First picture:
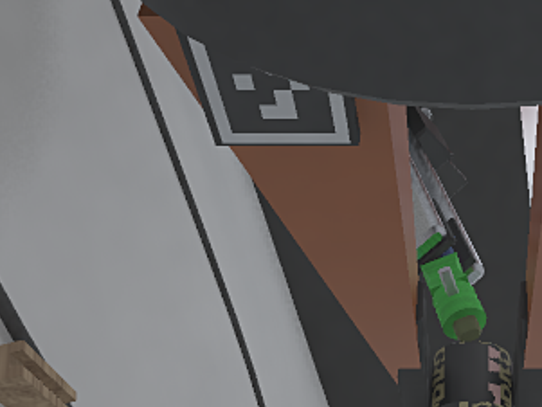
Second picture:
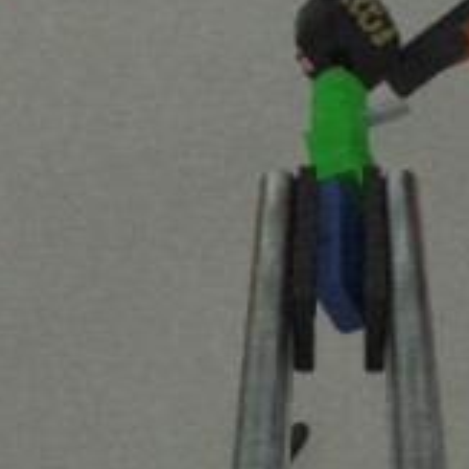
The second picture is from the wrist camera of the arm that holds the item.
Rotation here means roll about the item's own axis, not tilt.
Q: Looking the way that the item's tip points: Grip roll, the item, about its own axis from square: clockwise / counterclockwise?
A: Counterclockwise
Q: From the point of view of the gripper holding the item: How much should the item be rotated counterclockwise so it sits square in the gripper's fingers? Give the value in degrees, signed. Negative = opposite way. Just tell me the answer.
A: -23
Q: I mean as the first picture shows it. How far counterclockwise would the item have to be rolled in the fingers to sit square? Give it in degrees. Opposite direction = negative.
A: 23
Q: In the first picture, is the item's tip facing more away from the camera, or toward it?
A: Toward
